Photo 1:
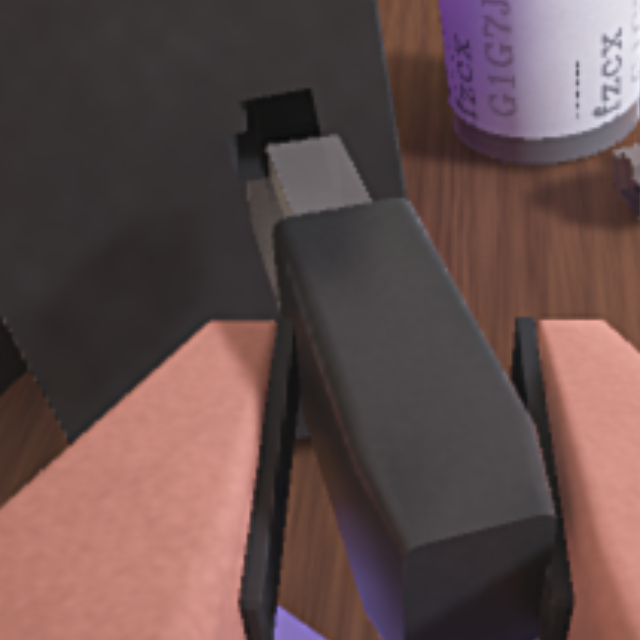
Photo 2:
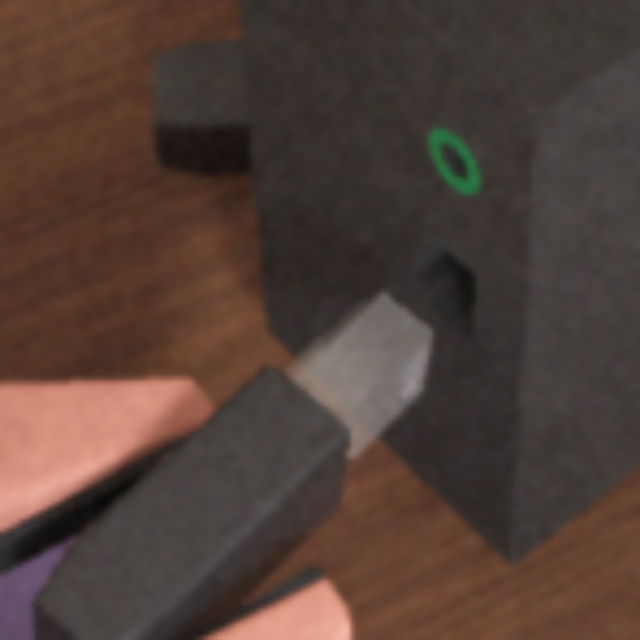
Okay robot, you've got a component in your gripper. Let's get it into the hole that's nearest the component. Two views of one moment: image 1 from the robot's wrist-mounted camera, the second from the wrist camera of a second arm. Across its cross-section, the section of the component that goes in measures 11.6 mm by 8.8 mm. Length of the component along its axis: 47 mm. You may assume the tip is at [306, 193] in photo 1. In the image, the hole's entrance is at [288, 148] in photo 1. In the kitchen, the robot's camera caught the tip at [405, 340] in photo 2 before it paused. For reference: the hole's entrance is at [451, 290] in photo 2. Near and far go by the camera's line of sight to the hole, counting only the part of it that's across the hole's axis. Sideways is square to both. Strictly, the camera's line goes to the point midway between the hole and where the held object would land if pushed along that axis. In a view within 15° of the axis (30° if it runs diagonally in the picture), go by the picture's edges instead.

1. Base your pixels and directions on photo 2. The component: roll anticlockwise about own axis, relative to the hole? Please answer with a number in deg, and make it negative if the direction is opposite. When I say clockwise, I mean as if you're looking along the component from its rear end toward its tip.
-7

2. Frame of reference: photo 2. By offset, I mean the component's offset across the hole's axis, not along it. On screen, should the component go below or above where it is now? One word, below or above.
above

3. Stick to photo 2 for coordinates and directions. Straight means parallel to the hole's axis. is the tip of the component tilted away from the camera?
yes

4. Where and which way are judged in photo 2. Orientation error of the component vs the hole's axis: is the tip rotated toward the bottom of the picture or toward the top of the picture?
up
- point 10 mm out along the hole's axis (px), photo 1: [294, 204]
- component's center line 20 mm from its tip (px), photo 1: [361, 323]
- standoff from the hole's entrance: 7.5 mm
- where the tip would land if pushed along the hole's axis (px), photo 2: [459, 302]
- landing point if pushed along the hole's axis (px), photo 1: [301, 152]
